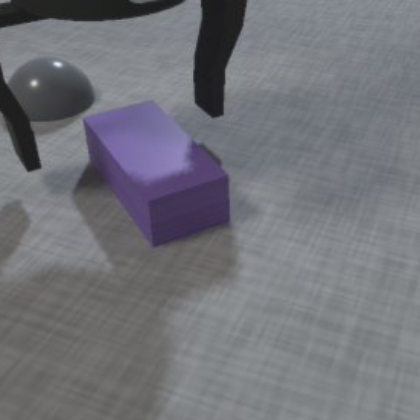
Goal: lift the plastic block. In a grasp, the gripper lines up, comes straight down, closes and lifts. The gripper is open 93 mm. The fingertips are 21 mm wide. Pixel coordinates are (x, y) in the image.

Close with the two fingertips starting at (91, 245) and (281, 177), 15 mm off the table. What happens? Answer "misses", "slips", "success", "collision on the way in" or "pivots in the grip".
success
